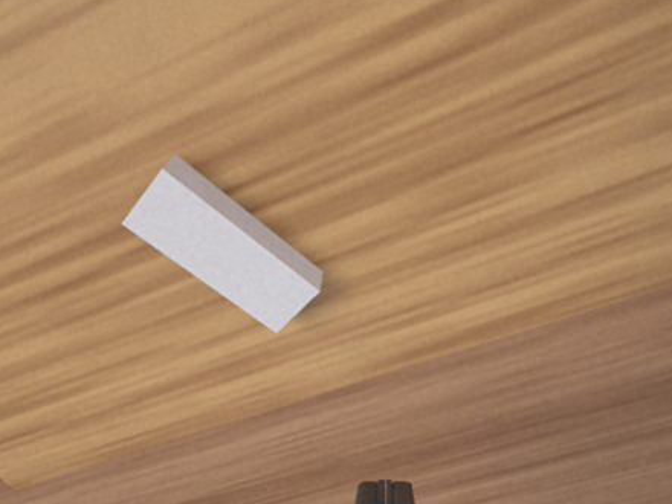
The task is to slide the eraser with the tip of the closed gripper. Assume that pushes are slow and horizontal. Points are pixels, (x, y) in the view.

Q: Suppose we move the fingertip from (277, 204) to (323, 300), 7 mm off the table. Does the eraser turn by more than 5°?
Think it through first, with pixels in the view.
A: In the view, it goes mostly down.
The center of mass is at (229, 249).
The push's line passes right of the center of mass.
Pushing down, right of the center of mass, turns it clockwise.
Answer: Yes.
